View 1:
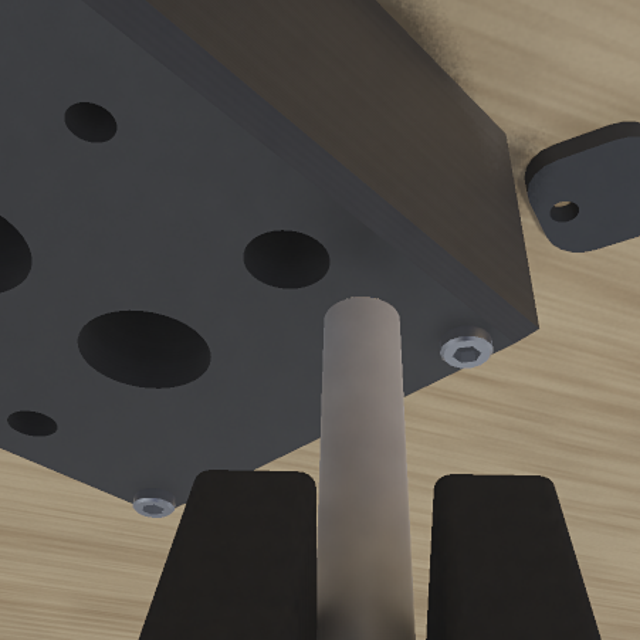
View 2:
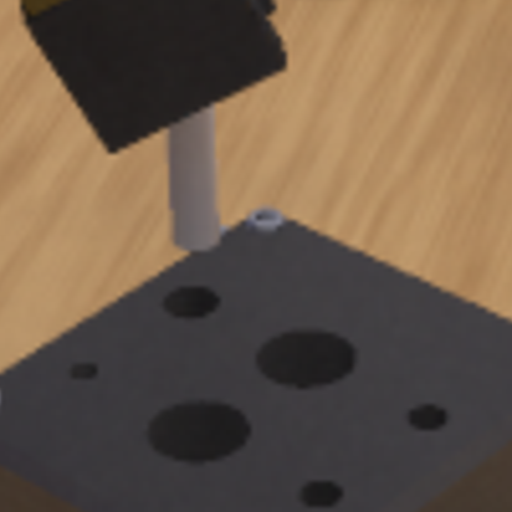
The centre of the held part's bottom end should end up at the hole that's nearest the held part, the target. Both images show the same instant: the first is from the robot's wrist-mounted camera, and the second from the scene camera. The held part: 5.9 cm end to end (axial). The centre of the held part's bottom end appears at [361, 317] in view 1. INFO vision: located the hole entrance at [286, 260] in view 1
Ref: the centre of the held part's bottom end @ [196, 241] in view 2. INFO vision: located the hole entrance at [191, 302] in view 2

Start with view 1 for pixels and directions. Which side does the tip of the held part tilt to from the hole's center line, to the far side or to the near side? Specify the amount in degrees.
0 degrees

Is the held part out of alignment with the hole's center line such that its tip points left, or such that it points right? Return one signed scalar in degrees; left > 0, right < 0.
1

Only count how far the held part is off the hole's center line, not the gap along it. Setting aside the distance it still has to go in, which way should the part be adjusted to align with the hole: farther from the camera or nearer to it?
Nearer

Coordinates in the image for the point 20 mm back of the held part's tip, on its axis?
[363, 545]

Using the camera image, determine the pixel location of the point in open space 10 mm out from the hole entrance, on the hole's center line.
[276, 351]

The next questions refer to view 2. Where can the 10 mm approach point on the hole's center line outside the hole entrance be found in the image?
[187, 239]

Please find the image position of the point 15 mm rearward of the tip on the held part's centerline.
[191, 144]

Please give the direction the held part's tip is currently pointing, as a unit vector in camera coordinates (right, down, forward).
[0.03, 0.87, 0.49]

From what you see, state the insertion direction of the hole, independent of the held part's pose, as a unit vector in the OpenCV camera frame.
[0.04, 0.86, 0.51]

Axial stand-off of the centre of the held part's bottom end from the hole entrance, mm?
5.2 mm

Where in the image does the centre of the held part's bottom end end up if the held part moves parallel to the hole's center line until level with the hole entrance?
[197, 273]

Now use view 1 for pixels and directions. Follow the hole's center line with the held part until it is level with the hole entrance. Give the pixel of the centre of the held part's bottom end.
[362, 272]

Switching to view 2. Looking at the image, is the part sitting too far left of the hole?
No

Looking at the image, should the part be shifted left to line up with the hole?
Yes

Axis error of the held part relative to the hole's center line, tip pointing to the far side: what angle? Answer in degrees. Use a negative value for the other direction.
-1

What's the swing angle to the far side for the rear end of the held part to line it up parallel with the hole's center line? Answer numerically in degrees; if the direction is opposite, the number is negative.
-1
